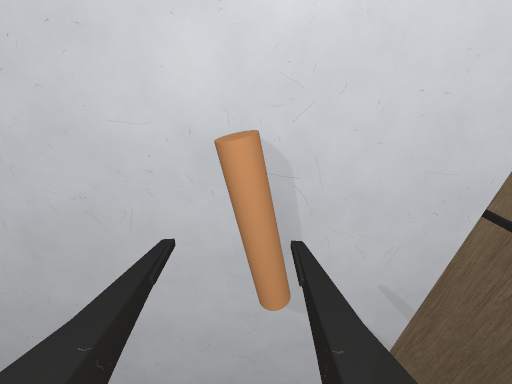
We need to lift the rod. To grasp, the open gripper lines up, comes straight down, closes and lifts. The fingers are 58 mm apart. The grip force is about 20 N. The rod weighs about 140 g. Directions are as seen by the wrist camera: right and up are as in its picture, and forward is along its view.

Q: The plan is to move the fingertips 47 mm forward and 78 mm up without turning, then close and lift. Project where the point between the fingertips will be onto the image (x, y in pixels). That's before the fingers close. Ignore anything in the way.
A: [240, 119]

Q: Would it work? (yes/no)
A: no
